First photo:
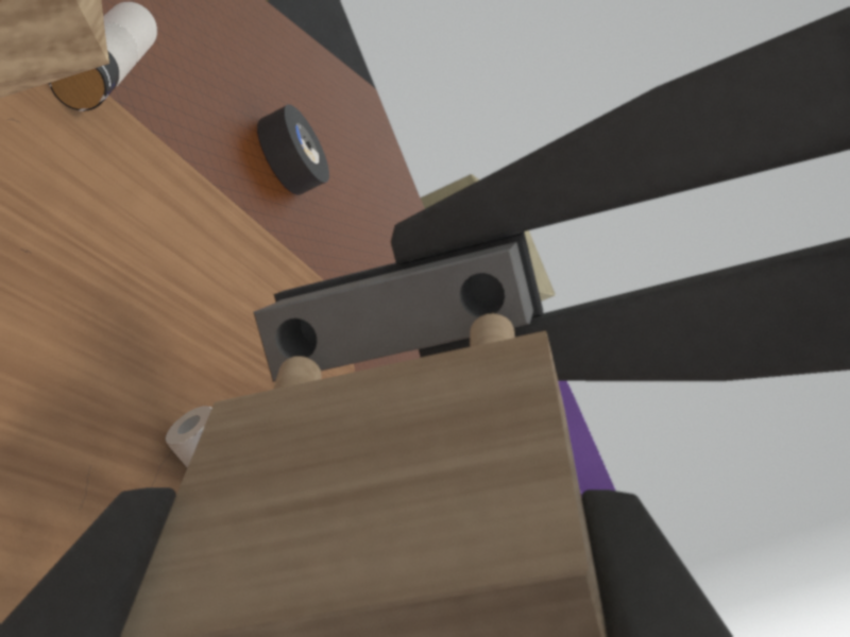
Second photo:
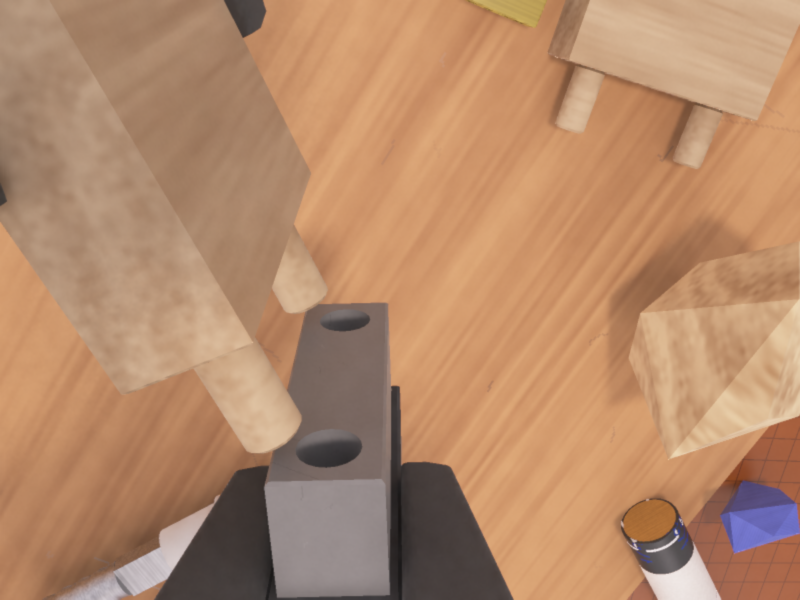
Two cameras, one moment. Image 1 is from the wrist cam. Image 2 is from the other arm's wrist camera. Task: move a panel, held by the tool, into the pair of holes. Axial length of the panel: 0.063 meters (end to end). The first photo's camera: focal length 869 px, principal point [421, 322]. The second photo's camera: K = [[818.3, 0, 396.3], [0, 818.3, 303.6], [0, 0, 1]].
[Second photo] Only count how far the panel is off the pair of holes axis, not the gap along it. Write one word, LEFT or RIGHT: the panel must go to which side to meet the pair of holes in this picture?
RIGHT
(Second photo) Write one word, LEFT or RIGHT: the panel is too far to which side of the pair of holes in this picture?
LEFT
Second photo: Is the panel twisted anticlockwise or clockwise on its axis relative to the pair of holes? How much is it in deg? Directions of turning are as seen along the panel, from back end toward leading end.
clockwise, 1°
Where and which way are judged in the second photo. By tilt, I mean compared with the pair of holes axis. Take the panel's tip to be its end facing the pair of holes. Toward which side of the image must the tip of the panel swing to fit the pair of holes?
Left
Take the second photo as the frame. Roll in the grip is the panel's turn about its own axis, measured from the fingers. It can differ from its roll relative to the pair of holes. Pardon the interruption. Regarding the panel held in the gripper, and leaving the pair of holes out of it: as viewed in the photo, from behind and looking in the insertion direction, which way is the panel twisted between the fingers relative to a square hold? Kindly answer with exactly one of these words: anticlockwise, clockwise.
anticlockwise
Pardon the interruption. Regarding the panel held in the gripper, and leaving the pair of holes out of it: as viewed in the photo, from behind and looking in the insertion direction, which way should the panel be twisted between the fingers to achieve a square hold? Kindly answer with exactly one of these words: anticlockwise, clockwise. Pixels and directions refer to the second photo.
clockwise
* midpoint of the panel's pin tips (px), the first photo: [394, 352]
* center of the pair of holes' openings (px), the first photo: [387, 318]
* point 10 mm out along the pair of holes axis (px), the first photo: [374, 327]
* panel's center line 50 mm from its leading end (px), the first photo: [370, 569]
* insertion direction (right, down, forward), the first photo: [0.16, -0.16, 0.97]
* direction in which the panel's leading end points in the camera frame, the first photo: [0.03, -0.50, 0.86]
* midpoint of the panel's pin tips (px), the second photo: [293, 359]
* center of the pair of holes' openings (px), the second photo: [338, 374]
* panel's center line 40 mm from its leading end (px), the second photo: [134, 82]
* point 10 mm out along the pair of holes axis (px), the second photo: [333, 308]
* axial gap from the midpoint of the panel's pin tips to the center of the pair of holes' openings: 3 mm
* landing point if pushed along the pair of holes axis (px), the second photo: [295, 377]
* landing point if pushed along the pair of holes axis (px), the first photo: [397, 349]
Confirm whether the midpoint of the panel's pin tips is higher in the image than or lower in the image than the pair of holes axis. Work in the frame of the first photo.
lower
